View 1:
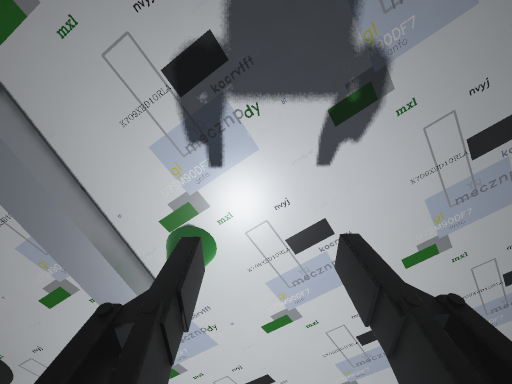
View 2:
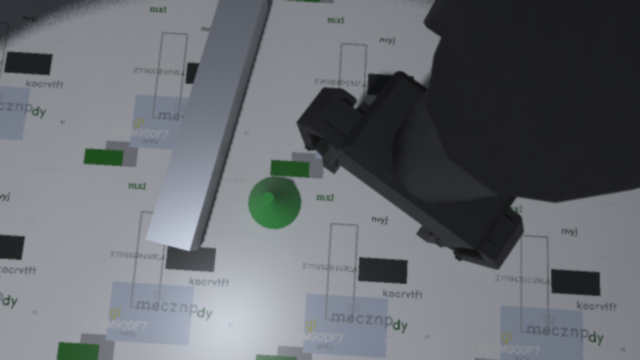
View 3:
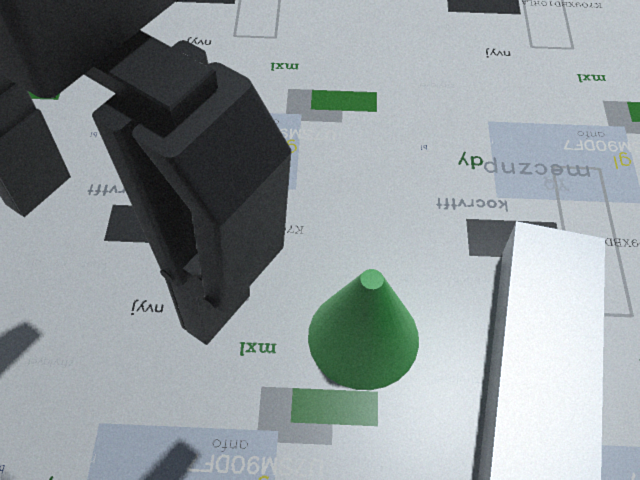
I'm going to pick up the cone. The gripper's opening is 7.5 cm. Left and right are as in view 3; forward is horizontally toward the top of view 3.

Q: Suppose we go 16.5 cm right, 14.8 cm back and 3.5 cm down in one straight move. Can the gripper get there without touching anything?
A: Yes.
